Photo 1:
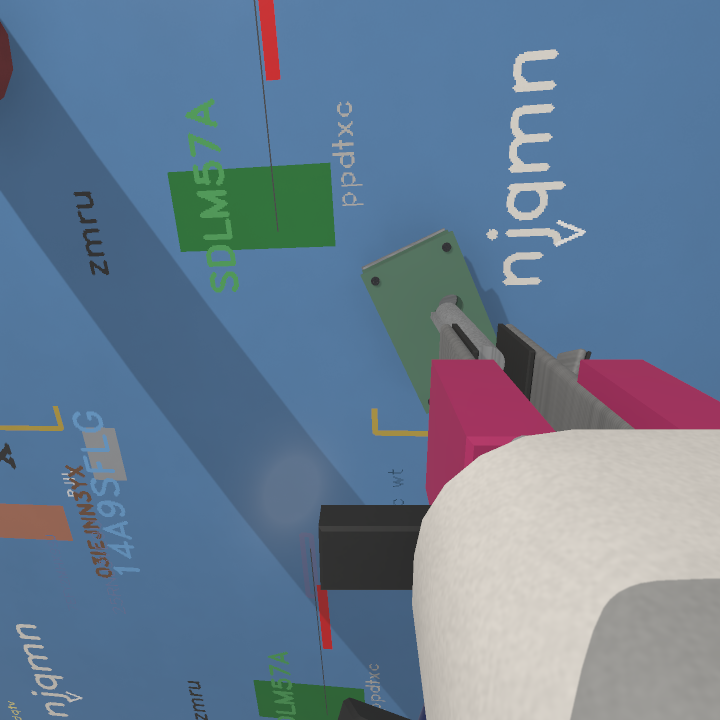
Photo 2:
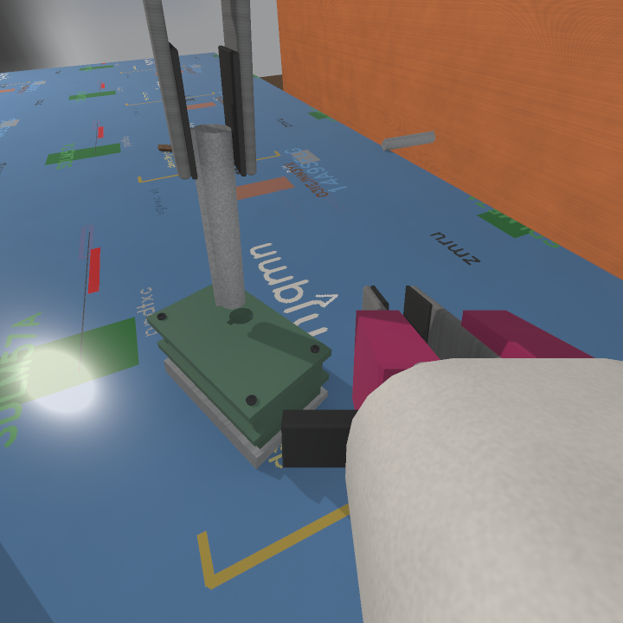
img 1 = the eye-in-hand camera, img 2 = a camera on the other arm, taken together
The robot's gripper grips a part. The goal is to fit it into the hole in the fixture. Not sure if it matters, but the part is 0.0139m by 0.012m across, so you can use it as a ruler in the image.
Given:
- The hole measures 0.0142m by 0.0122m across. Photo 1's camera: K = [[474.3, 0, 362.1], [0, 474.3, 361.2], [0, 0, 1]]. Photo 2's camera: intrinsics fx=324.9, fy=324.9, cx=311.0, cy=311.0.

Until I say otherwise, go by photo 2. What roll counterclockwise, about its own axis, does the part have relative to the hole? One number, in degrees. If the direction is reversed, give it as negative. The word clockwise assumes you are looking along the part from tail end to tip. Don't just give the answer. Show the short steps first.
Across its tip, its midline runs from x=217, y=303 to x=247, y=298
Matched to the hole, that would run from x=220, y=307 to x=244, y=294
So it's rolled about 26° clockwise
Answer: -26

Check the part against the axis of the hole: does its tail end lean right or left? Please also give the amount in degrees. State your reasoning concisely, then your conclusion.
Tip at x=232, y=301
50 mm back along its center line: x=220, y=198
If it were straight, that would be at x=214, y=198
The difference has a component of 5.9 px right
At about 2.73 px/mm, that's 5.9 / 2.73 = 2.2 mm
Its tail end leans asin(2.2 / 50) = 3° that way, so its tip points left
Answer: right, 3°

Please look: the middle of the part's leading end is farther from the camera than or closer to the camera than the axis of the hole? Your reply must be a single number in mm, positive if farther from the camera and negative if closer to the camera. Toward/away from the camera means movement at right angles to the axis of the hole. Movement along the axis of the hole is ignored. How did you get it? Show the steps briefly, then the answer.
Photo 2: tip at x=232, y=301, hole at x=241, y=315
Photo 1: tip at x=447, y=315, hole at x=451, y=306
Let g be the gap along the axis, d the offset away from photo 2's camera, and s the offset to the right in photo 2
s ≈ -3.0 mm
In photo 2 it looks 7.6 mm out along the axis: 0.75 g + 0.67 d + 0.01 s = 7.6
In photo 1 it looks 2.2 mm out along the axis: 0.23 g - 0.71 d + 0.67 s = 2.2
Solving: g = 12.0 mm, d = -2.0 mm
Answer: -2.0

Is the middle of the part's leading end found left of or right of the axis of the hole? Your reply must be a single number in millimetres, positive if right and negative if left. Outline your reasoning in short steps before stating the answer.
Tip at x=232, y=301, hole at x=241, y=315
Gap along the axis ≈ 12.0 mm
Pushed straight in, it lands at x=235, y=319
Its miss has a component of 6.0 px left
Scale that way ≈ 2.03 px/mm
Offset = 6.0 / 2.03 = 3.0 mm
Answer: -3.0

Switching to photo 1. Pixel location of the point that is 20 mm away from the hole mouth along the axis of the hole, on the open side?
x=457, y=315

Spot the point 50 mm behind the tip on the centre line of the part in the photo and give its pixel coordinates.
x=470, y=344

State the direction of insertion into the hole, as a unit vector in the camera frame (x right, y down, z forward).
[0.04, -0.30, 0.95]

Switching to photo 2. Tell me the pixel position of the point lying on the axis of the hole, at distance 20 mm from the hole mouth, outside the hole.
x=236, y=284

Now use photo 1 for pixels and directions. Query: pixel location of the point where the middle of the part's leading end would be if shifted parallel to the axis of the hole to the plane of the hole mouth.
x=444, y=310

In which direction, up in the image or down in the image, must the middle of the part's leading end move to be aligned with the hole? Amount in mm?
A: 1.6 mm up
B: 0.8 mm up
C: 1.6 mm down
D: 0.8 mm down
A

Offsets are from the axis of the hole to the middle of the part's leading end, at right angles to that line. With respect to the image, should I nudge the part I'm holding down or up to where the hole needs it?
up
